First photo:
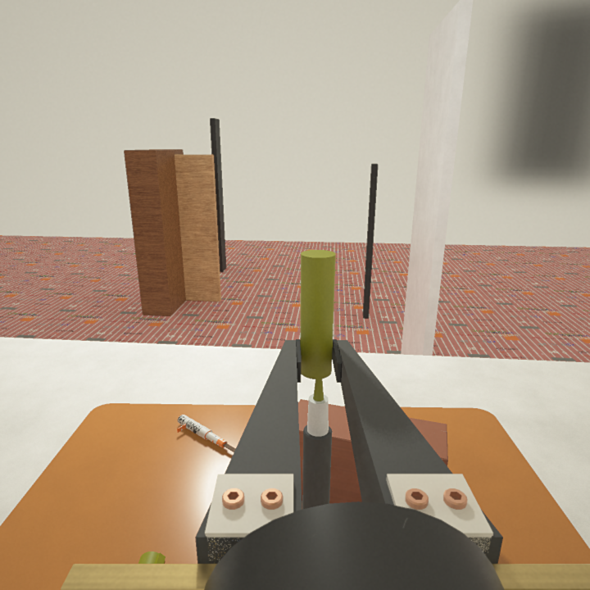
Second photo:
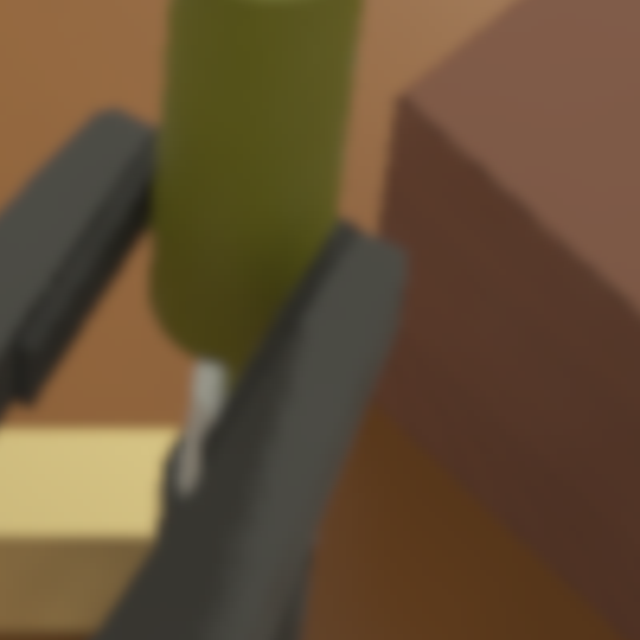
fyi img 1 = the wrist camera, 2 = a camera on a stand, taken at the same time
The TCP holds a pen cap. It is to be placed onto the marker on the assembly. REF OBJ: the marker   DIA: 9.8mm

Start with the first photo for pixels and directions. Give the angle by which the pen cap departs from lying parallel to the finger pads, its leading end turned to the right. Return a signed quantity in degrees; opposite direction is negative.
0
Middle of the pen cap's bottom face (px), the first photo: (315, 371)
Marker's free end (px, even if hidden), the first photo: (319, 376)
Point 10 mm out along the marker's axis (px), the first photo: (319, 356)
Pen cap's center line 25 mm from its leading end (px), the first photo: (316, 318)
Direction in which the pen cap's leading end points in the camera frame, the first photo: [0.00, 0.95, 0.32]
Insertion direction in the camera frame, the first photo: [0.00, 0.95, 0.32]
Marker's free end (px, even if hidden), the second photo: (258, 310)
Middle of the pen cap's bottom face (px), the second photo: (237, 292)
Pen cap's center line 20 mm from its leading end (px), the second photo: (250, 158)
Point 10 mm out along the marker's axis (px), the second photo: (265, 245)
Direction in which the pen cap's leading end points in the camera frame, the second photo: [-0.02, 0.43, 0.90]
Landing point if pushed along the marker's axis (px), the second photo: (235, 311)
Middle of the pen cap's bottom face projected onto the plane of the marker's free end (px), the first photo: (315, 377)
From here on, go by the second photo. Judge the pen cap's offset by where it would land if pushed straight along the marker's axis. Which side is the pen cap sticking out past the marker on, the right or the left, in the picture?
left
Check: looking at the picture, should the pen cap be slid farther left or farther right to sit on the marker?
Farther right
